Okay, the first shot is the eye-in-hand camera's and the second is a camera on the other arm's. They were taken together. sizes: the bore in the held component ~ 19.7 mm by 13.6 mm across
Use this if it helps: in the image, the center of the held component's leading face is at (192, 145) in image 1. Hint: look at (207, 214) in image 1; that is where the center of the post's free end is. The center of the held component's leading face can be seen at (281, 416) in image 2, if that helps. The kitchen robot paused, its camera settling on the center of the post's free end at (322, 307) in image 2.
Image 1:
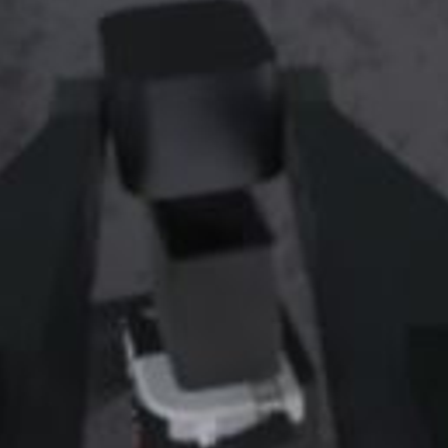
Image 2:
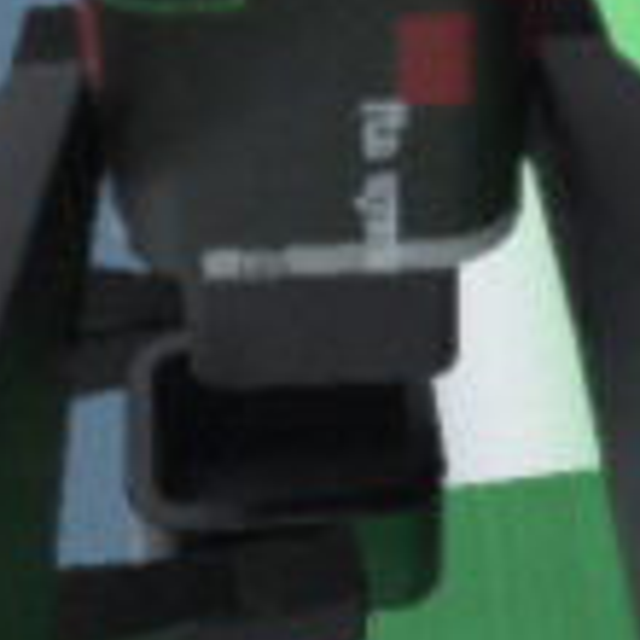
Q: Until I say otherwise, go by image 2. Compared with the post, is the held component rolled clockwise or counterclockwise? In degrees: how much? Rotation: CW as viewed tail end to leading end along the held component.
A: Clockwise, 3 degrees

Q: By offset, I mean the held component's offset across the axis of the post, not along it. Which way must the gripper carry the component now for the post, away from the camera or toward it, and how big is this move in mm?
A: Away from the camera, 1.7 mm.

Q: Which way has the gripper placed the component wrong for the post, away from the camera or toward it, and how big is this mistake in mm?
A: Toward the camera, 1.7 mm.

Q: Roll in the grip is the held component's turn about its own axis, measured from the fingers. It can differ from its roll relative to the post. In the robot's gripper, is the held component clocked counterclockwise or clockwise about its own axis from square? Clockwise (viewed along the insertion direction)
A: Counterclockwise

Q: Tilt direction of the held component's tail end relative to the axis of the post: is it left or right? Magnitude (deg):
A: 0 degrees

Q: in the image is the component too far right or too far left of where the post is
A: too far left

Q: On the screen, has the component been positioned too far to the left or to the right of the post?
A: It has been positioned too far to the left.
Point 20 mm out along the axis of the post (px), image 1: (197, 56)
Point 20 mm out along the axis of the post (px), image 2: (330, 461)
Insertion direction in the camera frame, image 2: [-0.06, -0.77, -0.64]
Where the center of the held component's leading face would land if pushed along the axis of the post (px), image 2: (274, 330)
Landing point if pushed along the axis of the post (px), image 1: (198, 231)

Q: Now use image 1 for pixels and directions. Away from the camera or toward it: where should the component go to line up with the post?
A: Away from it

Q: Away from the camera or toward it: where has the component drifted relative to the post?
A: Toward it
